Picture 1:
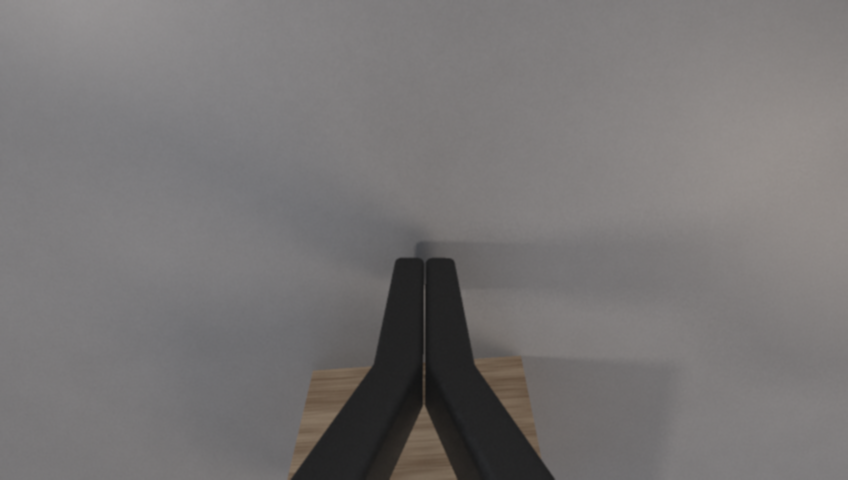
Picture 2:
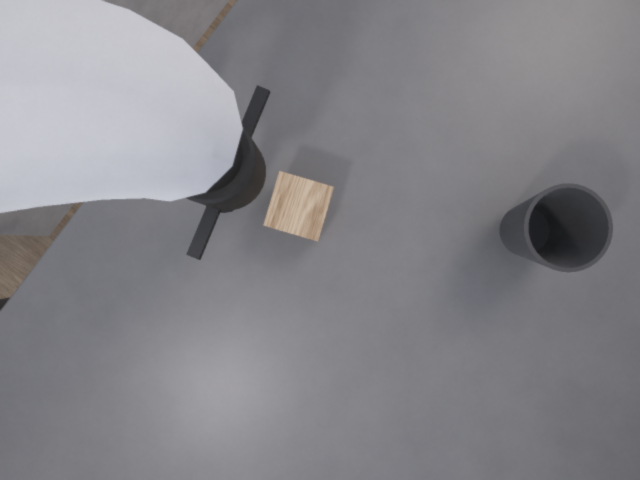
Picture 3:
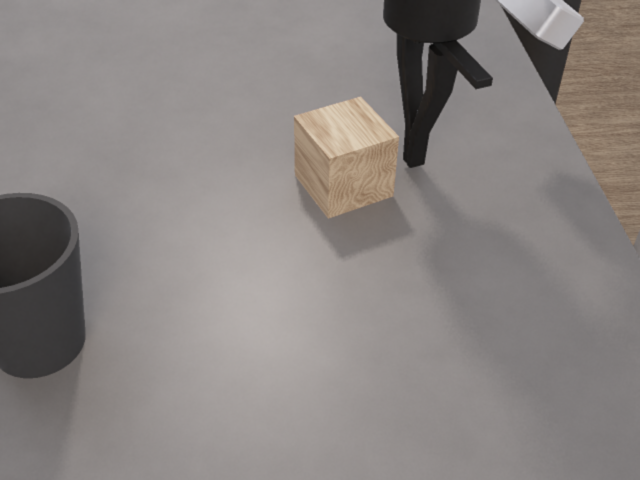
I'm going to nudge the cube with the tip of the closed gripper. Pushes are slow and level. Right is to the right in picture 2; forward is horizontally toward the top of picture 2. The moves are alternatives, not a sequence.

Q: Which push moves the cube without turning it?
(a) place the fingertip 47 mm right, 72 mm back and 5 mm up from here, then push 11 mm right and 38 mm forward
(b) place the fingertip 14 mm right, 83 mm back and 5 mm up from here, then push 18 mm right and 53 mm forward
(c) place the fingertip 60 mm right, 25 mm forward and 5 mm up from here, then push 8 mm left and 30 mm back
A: (c)

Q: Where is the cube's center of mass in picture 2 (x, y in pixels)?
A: (299, 208)

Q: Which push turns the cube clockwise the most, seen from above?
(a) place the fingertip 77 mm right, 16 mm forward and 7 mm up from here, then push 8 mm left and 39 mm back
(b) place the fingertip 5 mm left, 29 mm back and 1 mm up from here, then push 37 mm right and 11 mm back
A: (a)

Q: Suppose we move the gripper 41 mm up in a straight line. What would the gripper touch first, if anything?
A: Nothing
